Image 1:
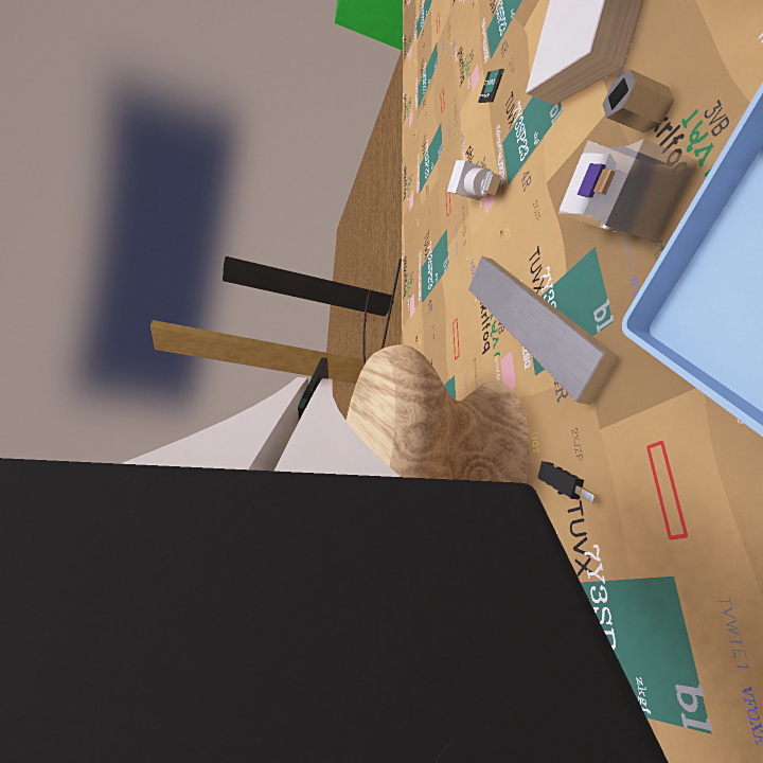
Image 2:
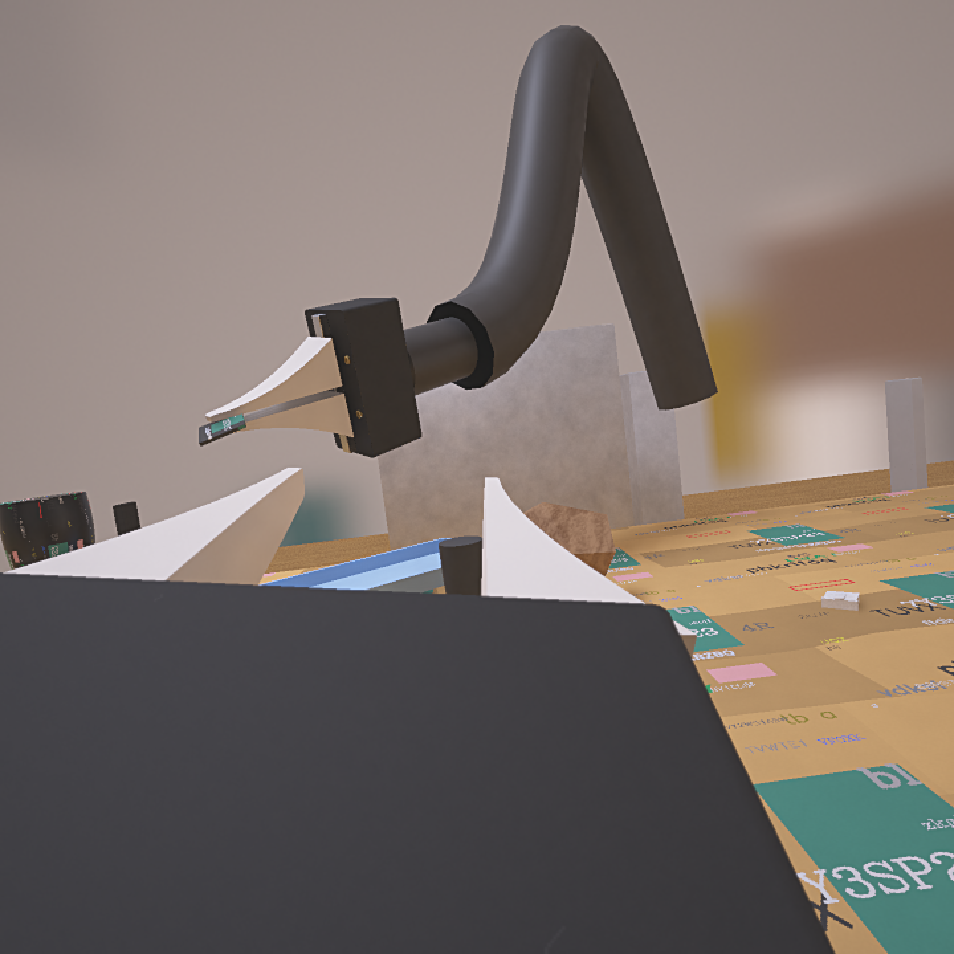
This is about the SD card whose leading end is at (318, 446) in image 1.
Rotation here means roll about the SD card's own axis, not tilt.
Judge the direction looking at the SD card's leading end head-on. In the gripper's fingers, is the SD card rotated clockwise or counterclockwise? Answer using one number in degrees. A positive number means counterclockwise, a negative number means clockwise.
10
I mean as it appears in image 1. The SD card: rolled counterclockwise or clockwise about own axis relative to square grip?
Clockwise
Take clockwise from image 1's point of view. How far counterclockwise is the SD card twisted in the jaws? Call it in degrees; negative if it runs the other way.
-10
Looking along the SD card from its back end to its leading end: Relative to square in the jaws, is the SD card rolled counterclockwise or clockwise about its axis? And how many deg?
10° clockwise
